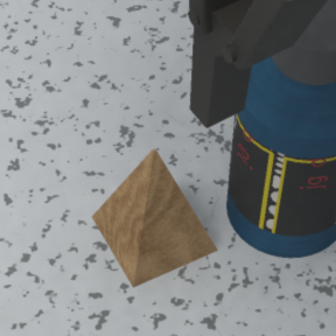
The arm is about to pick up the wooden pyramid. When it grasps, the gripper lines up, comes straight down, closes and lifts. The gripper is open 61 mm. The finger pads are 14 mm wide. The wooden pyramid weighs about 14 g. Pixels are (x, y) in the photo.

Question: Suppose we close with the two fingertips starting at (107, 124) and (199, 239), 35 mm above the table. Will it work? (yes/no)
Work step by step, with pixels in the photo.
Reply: Way in: clear.
The fingers overlap it by 16 mm from their tips.
Width at the pads: 12 mm
Once gripped, the pads press on it about 20° from head-on.
Weight: about 14 g
Center of mass: (154, 213), 0 mm horizontally from the middle of where it's gripped
The pads can hold that.
Answer: yes
